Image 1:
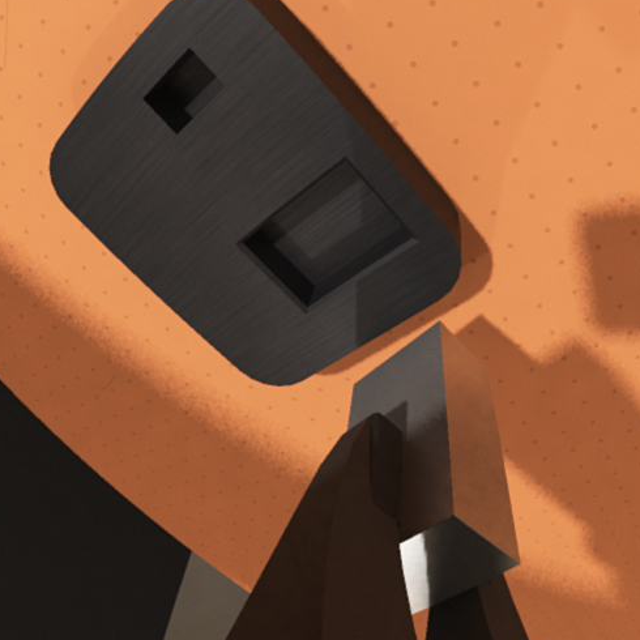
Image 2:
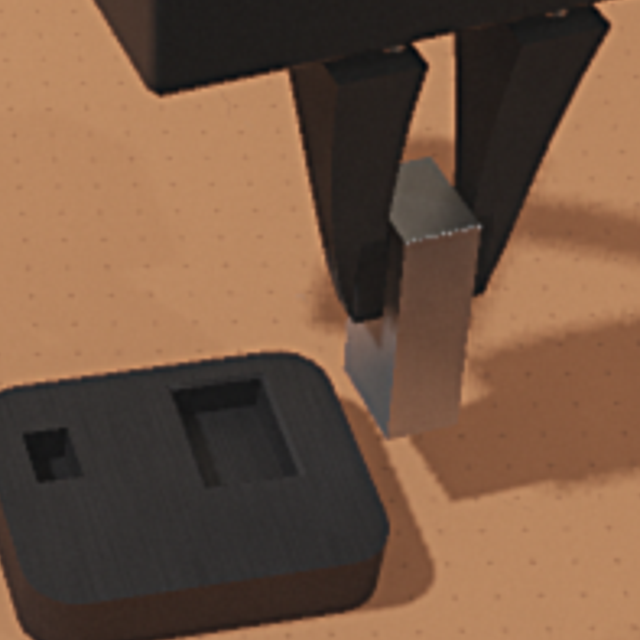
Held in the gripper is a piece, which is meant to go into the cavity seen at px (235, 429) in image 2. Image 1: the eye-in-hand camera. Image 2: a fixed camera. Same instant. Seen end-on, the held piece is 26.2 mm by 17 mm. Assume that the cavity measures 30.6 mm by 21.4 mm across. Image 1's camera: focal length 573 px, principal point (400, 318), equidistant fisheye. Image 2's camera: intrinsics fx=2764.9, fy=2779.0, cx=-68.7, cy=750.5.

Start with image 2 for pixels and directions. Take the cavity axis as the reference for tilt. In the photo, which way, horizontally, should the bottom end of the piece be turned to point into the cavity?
Left

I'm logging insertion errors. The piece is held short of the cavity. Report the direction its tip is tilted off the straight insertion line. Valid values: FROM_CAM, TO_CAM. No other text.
TO_CAM

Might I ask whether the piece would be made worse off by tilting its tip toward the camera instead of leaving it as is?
Yes

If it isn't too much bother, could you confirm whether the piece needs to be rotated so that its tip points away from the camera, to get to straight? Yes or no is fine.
Yes

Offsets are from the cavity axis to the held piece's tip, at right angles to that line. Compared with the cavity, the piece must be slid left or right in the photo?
Left

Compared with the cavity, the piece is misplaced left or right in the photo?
Right

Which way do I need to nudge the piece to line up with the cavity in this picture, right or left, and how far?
Left, 35.0 mm

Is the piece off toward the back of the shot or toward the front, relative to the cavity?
Toward the back

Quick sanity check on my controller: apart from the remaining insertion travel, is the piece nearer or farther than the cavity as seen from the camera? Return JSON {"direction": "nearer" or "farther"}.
{"direction": "farther"}

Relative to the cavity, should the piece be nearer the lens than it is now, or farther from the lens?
Nearer

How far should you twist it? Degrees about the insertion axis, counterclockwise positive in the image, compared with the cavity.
-4

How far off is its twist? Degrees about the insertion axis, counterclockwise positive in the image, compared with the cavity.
+4
